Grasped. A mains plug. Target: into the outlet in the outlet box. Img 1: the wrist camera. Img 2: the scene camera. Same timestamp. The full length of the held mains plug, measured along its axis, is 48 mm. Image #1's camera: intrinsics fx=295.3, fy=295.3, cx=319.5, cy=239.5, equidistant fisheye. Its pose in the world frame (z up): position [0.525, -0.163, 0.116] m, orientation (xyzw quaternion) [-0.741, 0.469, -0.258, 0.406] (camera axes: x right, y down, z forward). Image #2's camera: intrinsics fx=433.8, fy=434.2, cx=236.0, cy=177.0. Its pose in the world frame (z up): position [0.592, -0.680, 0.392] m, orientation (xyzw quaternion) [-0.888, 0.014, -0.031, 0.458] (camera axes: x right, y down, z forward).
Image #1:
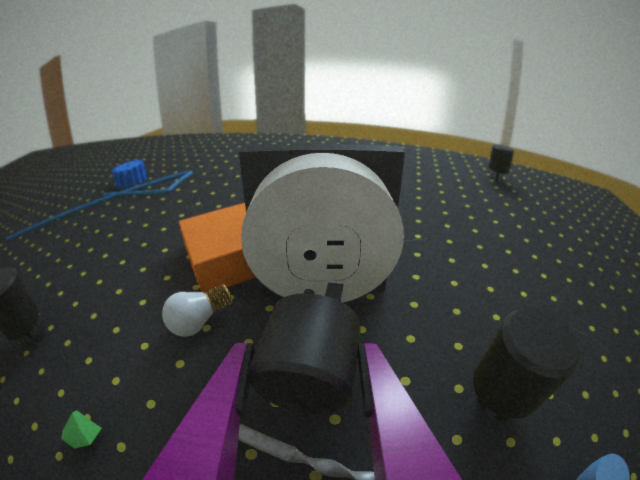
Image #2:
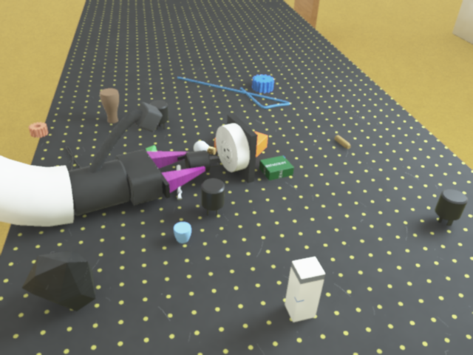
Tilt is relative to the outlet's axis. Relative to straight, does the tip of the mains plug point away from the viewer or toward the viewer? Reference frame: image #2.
toward
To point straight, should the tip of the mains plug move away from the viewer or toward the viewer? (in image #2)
away
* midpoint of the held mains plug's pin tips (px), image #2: (217,159)
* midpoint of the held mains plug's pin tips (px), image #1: (323,293)
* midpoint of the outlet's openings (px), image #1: (323,255)
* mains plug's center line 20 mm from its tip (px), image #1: (314,329)
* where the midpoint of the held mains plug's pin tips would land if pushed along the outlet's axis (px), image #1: (322,272)
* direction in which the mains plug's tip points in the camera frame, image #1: [0.18, -0.53, 0.83]
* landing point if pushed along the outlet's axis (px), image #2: (226,157)
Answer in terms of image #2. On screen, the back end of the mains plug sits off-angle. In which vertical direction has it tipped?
Up
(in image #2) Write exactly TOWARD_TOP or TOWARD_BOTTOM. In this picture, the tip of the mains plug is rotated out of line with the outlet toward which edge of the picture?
TOWARD_BOTTOM
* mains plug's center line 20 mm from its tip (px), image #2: (204,161)
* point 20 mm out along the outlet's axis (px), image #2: (214,154)
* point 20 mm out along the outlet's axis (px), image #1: (324,285)
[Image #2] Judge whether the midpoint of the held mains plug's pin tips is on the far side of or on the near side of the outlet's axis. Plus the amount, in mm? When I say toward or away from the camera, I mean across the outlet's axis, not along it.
5.8 mm to the far side
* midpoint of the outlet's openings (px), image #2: (226,151)
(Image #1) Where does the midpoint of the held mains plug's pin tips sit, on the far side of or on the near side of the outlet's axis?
far side
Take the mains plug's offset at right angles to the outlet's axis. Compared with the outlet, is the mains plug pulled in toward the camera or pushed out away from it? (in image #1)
Pushed out
